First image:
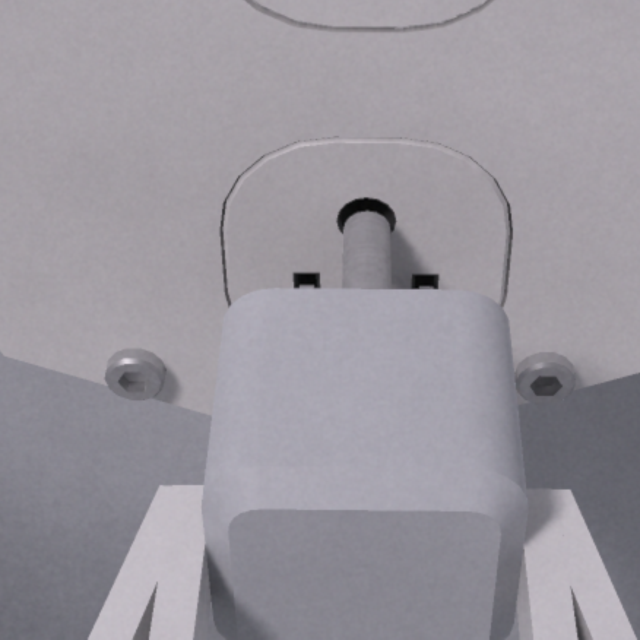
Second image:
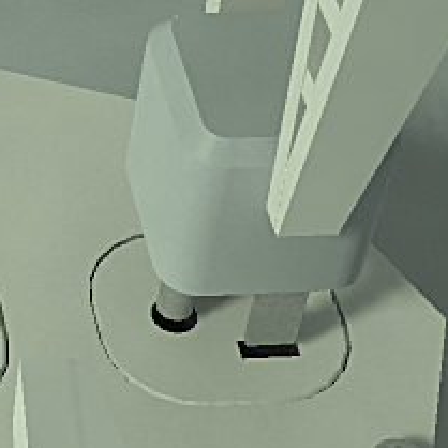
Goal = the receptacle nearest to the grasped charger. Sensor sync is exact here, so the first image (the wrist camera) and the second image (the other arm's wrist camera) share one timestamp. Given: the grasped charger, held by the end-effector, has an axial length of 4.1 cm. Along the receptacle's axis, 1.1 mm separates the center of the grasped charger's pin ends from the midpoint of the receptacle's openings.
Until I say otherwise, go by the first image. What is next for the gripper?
It's lined up and straight, so slide it straight in.
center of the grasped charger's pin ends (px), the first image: [366, 269]
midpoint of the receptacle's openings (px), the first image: [366, 264]
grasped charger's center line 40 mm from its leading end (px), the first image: [364, 579]
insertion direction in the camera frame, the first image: [0.01, -0.66, 0.75]
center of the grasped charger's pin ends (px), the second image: [217, 307]
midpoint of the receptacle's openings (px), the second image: [218, 313]
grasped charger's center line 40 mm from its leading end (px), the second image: [273, 78]
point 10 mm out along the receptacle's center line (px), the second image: [230, 261]
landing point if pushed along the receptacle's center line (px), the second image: [216, 312]
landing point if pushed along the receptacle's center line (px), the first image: [366, 262]
